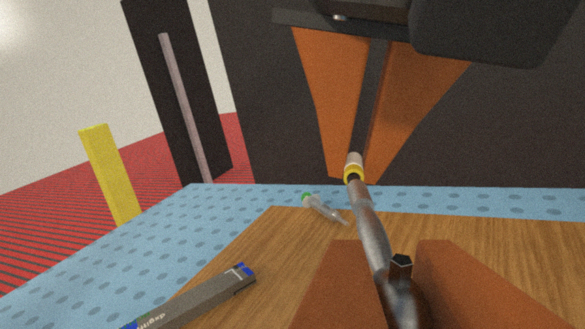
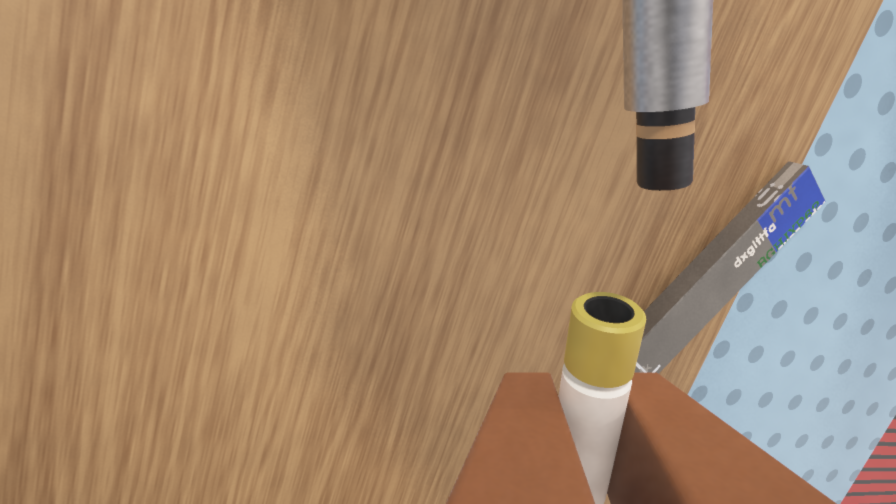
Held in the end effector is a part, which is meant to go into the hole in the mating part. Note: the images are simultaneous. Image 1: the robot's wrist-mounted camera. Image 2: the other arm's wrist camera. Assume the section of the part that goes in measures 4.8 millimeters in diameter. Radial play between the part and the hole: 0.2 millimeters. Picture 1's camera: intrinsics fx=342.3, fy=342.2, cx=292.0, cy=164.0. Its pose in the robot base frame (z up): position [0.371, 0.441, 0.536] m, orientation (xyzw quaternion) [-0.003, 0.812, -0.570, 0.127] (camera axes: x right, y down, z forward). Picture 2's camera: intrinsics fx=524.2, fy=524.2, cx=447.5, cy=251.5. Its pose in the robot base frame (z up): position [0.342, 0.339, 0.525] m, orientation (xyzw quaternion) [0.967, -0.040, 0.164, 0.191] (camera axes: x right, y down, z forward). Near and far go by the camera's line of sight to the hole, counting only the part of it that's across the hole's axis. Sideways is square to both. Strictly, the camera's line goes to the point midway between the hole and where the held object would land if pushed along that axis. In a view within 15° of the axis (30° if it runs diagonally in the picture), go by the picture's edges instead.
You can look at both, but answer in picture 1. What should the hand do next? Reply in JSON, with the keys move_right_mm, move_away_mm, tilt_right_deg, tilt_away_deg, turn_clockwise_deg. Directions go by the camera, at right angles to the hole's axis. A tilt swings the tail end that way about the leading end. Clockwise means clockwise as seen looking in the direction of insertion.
{"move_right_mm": 0.0, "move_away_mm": 5.1, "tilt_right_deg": -8, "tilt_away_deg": -7, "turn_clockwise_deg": 0}
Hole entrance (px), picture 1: [353, 178]
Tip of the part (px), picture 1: [353, 179]
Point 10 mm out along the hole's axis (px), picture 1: [353, 187]
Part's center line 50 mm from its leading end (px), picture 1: [385, 274]
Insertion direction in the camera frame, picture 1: [0.17, -0.27, 0.95]
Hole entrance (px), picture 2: [608, 309]
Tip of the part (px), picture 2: [664, 183]
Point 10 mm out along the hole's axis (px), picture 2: [623, 229]
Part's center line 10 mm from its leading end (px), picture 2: [665, 68]
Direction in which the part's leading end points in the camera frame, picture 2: [0.14, 0.92, 0.37]
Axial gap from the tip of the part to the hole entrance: 17.0 mm
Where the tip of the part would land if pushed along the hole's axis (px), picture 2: [631, 335]
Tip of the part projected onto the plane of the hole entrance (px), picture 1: [353, 166]
